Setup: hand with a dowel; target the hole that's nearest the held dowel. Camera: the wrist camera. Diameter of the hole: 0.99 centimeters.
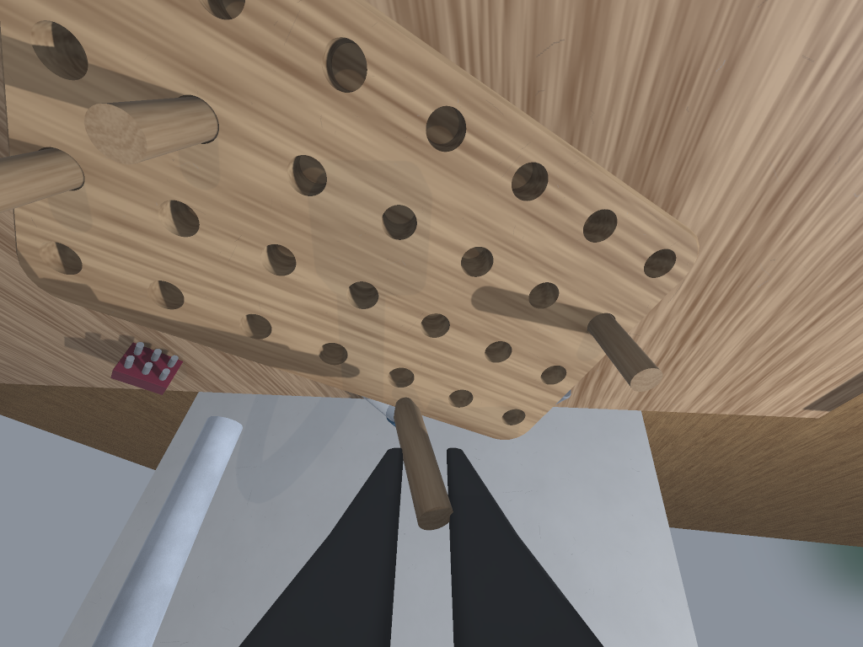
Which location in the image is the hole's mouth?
(400, 377)
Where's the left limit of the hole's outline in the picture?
(387, 378)
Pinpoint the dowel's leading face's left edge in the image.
(395, 405)
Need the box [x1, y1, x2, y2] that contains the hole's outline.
[387, 367, 414, 387]
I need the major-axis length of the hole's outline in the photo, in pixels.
27 px
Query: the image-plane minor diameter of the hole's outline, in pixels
20 px
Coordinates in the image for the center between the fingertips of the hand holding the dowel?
(425, 452)
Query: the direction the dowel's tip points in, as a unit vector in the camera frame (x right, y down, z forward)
[-0.25, -0.48, 0.84]
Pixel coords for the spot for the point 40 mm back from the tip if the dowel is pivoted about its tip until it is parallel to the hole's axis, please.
(404, 524)
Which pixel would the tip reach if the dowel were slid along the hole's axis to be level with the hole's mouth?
(404, 379)
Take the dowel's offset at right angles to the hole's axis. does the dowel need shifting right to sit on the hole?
no
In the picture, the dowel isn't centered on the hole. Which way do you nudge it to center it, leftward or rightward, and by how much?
Leftward, 1.1 mm
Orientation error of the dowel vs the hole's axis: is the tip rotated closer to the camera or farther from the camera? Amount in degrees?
farther, 5°
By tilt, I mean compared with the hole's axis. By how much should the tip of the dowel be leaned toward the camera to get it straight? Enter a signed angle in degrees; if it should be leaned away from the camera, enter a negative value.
5°
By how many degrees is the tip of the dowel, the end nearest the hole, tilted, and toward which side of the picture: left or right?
10° to the left
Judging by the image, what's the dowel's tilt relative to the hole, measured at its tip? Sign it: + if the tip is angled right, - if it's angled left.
-10°
